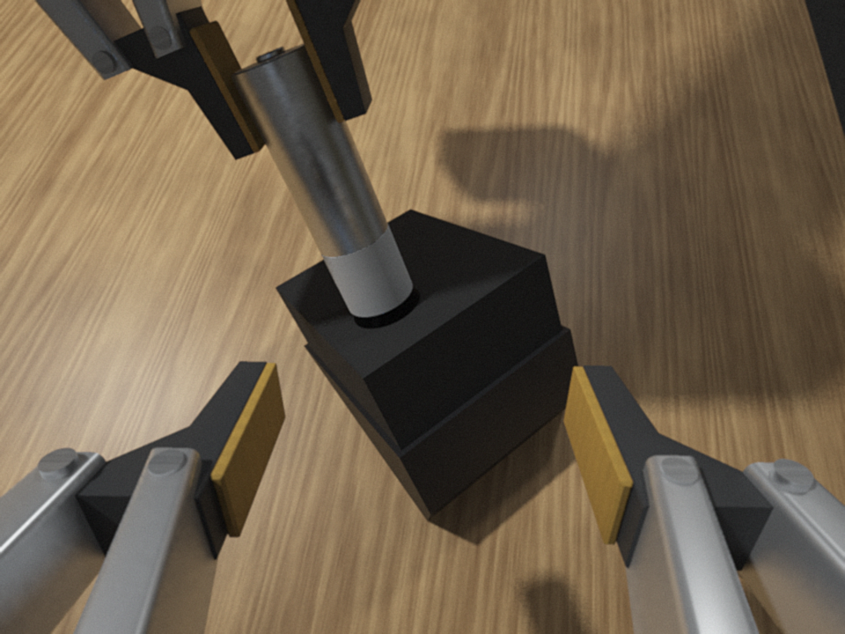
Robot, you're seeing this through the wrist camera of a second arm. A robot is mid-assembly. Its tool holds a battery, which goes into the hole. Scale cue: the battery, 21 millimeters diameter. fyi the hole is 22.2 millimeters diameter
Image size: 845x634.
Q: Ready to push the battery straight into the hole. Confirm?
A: Yes. It's lined up and straight, so guide it straight in.
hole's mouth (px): [386, 306]
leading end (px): [380, 296]
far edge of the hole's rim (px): [379, 291]
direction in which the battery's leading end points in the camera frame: [0.32, 0.78, 0.54]
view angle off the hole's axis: 60.2°
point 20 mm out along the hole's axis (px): [362, 251]
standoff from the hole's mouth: 4 mm
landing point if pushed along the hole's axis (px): [385, 306]
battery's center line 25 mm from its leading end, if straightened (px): [348, 225]
